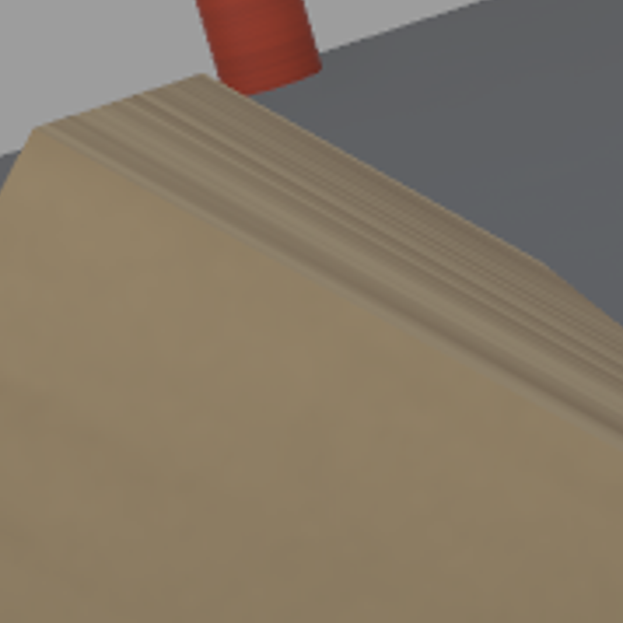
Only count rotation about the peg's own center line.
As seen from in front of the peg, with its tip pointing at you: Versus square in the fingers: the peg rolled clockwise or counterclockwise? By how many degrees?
30° counterclockwise
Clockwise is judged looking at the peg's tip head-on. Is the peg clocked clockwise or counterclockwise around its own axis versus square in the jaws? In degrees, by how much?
30° counterclockwise
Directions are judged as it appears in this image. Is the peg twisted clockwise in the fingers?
yes
